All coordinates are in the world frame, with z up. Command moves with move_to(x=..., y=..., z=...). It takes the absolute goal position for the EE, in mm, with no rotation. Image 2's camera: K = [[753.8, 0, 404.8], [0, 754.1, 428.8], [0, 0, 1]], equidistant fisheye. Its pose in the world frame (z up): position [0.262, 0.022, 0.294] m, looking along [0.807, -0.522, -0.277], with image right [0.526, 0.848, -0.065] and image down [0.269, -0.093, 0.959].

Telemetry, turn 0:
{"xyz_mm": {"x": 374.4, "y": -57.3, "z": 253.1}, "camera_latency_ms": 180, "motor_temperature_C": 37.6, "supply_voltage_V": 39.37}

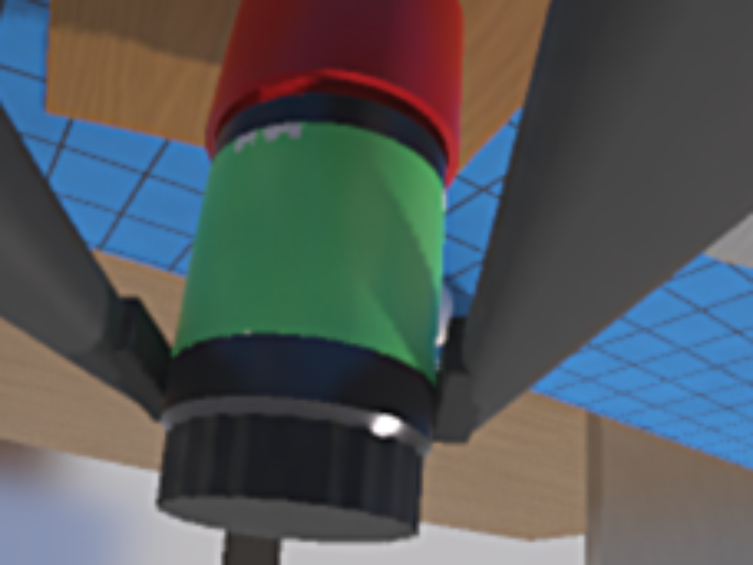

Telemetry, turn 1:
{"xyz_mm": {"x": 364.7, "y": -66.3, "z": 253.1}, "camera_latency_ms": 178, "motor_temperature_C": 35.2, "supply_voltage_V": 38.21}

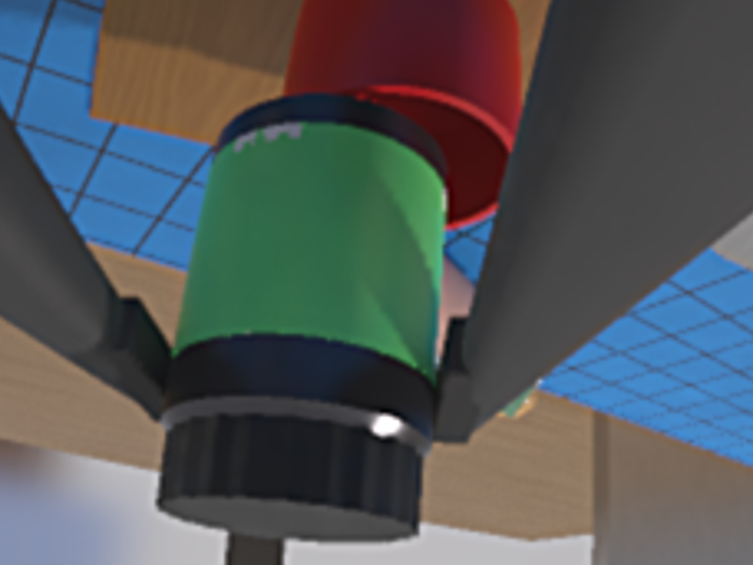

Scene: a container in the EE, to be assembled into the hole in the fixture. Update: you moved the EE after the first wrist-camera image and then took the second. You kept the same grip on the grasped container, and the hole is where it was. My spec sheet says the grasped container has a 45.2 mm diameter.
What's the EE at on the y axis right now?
-66.3 mm
